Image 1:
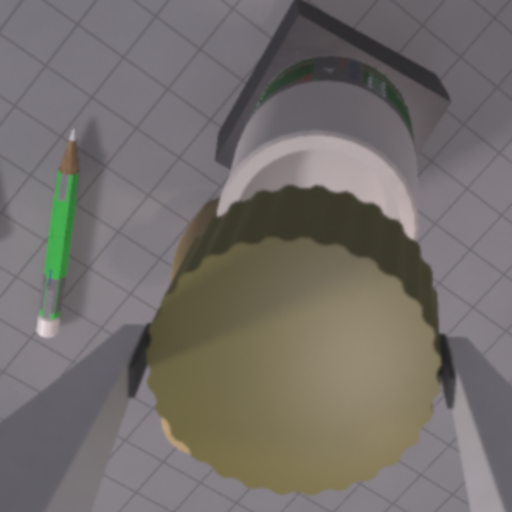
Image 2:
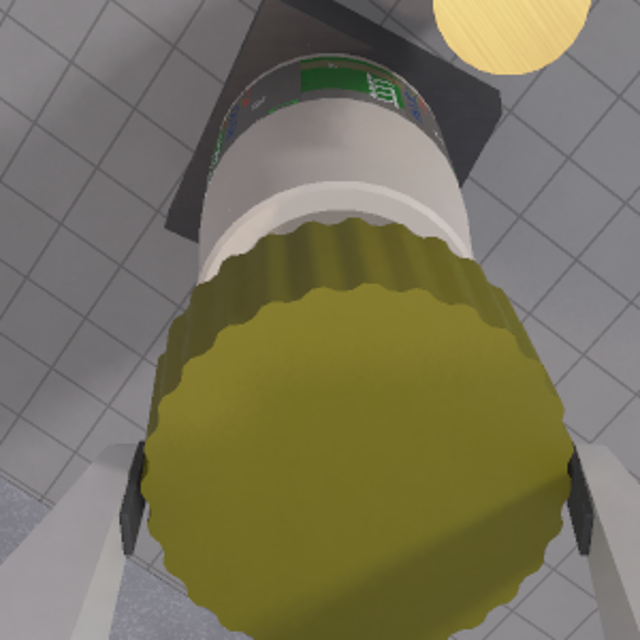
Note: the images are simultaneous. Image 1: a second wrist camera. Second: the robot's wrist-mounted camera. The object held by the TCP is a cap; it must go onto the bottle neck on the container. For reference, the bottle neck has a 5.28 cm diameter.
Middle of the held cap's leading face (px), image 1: (307, 305)
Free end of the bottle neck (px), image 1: (317, 228)
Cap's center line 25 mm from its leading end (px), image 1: (293, 367)
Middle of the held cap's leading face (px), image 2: (346, 402)
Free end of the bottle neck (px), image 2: (339, 325)
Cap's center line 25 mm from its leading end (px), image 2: (359, 482)
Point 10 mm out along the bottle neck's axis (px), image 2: (341, 349)
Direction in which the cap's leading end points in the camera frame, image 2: [-0.08, -0.47, 0.88]
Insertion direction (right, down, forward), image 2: [-0.04, -0.51, 0.86]
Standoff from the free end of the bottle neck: 36 mm
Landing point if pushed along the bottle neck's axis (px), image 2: (339, 307)
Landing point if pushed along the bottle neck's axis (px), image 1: (316, 241)
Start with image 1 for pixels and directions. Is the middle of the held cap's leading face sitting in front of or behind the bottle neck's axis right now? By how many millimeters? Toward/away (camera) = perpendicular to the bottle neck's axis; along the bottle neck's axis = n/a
Behind, 4 mm
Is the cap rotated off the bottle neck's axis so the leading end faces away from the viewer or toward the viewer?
Toward
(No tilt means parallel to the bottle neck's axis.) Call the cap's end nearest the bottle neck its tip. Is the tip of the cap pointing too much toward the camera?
Yes
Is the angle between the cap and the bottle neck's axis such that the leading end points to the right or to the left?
Right
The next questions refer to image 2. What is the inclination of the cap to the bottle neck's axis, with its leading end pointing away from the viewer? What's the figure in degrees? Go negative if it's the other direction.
2
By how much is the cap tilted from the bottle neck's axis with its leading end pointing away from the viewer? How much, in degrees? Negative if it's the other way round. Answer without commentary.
2
